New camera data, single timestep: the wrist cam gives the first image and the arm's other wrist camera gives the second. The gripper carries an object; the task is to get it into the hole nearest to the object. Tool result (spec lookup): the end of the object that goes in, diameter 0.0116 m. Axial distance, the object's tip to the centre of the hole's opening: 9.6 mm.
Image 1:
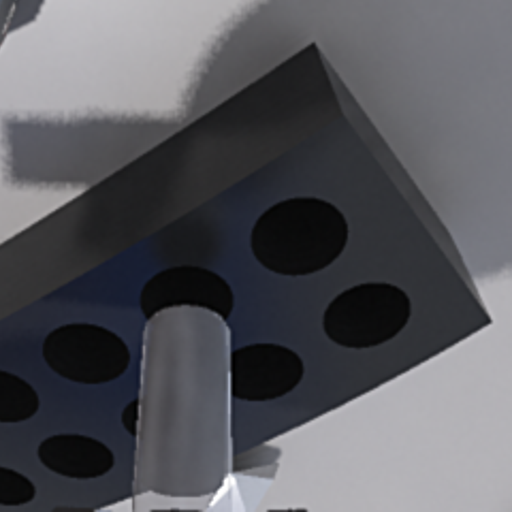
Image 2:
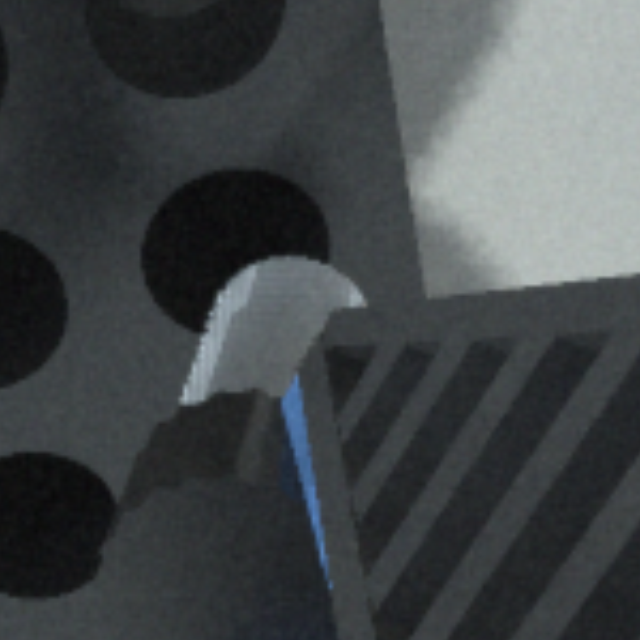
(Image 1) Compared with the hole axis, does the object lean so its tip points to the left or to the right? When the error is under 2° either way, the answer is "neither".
neither

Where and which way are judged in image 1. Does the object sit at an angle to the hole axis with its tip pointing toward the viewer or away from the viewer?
Toward

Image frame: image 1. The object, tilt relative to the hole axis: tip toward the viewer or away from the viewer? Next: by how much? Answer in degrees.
Toward, 12.4°

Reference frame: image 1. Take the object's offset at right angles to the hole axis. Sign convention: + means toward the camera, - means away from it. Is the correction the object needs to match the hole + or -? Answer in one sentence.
The correction is -.
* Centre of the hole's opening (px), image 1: (186, 302)
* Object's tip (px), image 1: (186, 327)
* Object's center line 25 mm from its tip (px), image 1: (182, 491)
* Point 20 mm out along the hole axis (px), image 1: (186, 399)
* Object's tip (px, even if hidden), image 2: (291, 329)
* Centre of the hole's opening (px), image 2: (235, 255)
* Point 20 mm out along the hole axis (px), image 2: (259, 378)
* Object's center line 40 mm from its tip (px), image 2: (231, 573)
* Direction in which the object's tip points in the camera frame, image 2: [0.27, -0.40, 0.88]
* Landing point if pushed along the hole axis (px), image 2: (278, 273)
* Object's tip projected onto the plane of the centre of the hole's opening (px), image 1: (187, 283)

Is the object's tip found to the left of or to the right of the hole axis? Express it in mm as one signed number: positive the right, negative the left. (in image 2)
+2.8
